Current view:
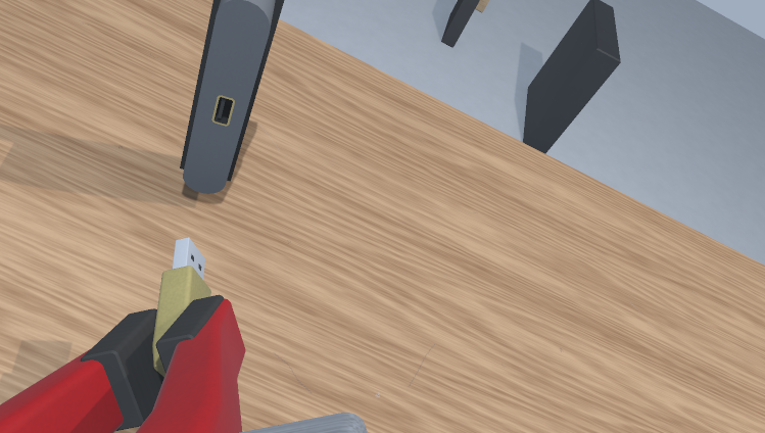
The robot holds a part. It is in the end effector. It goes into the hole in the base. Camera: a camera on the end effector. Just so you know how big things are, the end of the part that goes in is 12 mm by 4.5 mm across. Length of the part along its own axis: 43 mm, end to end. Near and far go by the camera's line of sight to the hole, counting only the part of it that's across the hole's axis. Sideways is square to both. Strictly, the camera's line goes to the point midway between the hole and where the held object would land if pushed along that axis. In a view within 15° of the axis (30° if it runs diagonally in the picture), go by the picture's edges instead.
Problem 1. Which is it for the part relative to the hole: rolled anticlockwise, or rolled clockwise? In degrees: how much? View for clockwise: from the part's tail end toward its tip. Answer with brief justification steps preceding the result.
Across its tip, its midline runs from (184, 251) to (197, 248)
Matched to the hole, that would run from (183, 248) to (198, 250)
So it's rolled about 33° anticlockwise
Answer: 33° anticlockwise
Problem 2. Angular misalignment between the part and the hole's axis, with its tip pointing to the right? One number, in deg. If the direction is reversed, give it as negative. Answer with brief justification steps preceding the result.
Tip at (190, 249)
20 mm back along its center line: (185, 303)
If it were straight, that would be at (178, 302)
The difference has a component of 7.2 px to the right
At about 3.57 px/mm, that's 7.2 / 3.57 = 2.0 mm
Its tail end leans asin(2.0 / 20) = 6° that way, so its tip points to the left
Answer: -6
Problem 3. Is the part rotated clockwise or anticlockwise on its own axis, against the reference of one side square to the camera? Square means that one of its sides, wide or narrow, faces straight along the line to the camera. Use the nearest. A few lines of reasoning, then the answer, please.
Across its tip, its midline runs from (184, 251) to (197, 248)
Square to the camera, that would run from (183, 248) to (198, 250)
So it's rolled about 28° anticlockwise
Answer: Anticlockwise
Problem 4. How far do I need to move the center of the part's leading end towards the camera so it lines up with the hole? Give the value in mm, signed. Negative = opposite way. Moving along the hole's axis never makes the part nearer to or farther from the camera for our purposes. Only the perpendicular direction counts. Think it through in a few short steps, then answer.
Tip at (190, 249), hole at (223, 110)
Gap along the axis ≈ 69.3 mm
Pushed straight in, it lands at (224, 110)
Its miss has a component of 0.2 px nearer to the camera
Scale that way ≈ 1.98 px/mm
Offset = 0.2 / 1.98 = 0.1 mm
Answer: -0.1
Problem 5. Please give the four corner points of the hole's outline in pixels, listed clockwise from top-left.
(219, 96), (233, 100), (226, 124), (213, 121)
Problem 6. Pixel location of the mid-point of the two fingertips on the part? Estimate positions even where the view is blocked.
(185, 337)
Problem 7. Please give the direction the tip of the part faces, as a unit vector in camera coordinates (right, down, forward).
[-0.12, -0.77, 0.62]
